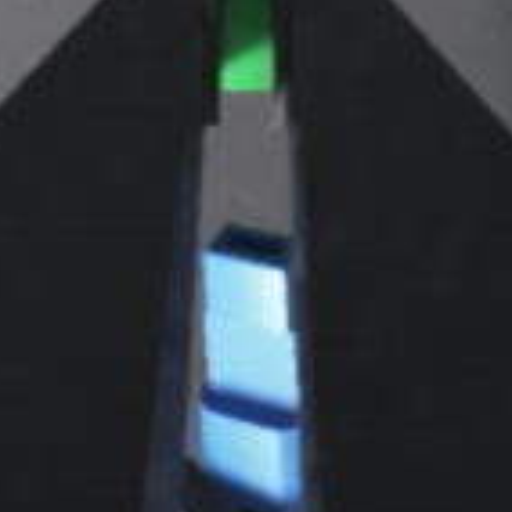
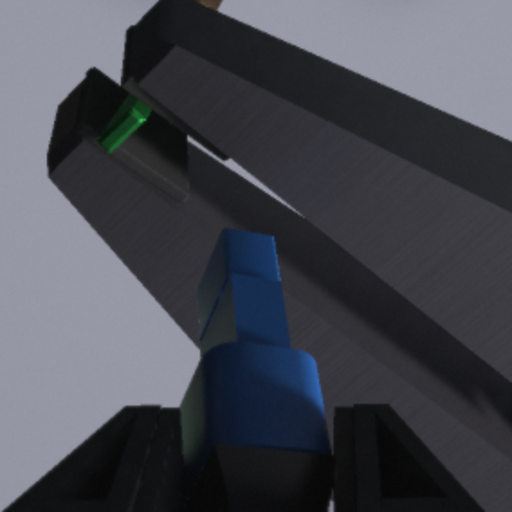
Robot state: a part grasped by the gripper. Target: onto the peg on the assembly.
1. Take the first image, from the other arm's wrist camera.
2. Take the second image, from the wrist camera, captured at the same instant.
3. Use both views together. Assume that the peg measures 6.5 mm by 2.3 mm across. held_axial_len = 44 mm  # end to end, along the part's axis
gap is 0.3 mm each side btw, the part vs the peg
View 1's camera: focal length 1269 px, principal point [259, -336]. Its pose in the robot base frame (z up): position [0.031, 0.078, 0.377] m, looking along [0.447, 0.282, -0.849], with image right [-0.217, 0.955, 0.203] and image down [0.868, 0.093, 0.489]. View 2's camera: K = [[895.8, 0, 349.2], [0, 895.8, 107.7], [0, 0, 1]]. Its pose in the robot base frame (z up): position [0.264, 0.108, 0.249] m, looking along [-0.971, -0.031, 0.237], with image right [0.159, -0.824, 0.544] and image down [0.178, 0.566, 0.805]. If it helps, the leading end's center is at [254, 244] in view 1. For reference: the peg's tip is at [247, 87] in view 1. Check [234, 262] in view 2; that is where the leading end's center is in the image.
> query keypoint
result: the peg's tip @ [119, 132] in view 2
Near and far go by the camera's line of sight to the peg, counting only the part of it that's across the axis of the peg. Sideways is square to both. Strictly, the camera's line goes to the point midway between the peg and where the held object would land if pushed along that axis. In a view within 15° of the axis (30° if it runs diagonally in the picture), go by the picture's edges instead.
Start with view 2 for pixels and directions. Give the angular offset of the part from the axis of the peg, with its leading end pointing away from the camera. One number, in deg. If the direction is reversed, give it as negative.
-10.5
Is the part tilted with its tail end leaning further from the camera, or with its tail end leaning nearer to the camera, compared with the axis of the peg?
Further
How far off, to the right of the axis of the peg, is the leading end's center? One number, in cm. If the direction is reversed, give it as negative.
1.86
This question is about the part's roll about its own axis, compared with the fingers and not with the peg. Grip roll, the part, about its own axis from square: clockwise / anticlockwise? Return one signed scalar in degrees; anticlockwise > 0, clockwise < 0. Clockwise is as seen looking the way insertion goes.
-21.5
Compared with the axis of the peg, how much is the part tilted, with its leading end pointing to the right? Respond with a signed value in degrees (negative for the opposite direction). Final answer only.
-14.3
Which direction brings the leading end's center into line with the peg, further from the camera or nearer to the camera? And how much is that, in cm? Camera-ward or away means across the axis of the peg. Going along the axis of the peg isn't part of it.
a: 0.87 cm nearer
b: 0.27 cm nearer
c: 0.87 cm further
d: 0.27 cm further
a
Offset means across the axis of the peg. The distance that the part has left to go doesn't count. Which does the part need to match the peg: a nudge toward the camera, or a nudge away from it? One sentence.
It needs a nudge toward the camera.
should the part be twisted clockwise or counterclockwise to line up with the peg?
clockwise
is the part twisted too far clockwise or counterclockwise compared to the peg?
counterclockwise
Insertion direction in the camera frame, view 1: [0.01, -0.89, -0.45]
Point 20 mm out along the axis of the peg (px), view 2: [73, 203]
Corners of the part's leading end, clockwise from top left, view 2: [222, 225], [274, 234], [246, 297], [196, 289]
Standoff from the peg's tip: 0.46 cm
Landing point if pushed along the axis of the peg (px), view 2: [238, 244]
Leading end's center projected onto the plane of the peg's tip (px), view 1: [254, 217]
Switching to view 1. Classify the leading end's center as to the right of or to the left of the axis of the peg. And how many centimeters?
Right, 0.10 cm
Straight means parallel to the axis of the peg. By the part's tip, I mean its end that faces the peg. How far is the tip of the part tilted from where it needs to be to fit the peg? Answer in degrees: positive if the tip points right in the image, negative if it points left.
-3.9°
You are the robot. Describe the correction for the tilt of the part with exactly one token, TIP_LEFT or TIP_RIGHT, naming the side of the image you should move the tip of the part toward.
TIP_RIGHT
